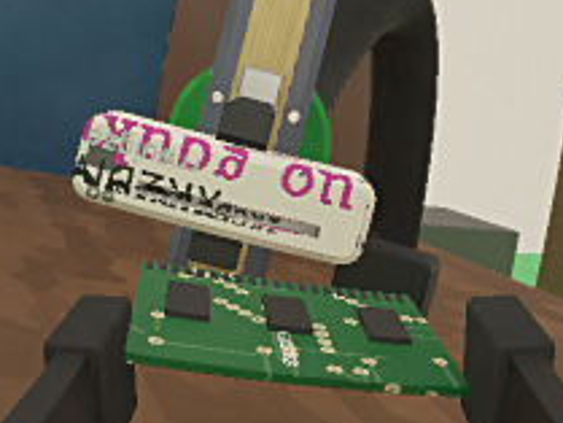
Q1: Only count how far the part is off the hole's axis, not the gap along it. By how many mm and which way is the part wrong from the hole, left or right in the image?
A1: 11.3 mm right
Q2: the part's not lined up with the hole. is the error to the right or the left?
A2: to the right
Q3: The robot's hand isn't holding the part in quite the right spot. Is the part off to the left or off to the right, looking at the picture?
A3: It's off to the right.
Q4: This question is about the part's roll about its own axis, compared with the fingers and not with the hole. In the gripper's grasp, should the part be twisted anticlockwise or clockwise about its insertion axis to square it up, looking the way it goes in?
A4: Anticlockwise
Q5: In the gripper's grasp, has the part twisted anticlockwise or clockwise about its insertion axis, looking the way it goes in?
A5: Clockwise
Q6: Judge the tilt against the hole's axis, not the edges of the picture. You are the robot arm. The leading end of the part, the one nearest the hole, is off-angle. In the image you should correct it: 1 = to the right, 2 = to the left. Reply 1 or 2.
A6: 1
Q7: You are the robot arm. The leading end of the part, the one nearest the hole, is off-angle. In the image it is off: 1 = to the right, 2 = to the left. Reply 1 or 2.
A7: 2
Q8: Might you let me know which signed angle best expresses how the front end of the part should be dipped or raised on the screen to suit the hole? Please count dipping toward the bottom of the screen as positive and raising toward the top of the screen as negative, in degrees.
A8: +6°
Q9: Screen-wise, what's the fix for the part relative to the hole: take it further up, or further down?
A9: Take it further up on the screen.
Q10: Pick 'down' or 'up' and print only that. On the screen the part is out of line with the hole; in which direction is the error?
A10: down
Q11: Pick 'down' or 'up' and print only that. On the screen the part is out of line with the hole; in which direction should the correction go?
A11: up
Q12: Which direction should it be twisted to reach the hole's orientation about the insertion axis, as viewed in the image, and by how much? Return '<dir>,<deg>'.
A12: clockwise,4
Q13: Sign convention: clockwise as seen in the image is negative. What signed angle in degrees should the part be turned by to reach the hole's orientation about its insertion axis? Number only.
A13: -4
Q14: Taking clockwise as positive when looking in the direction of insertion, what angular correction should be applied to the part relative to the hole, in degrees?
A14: 4°
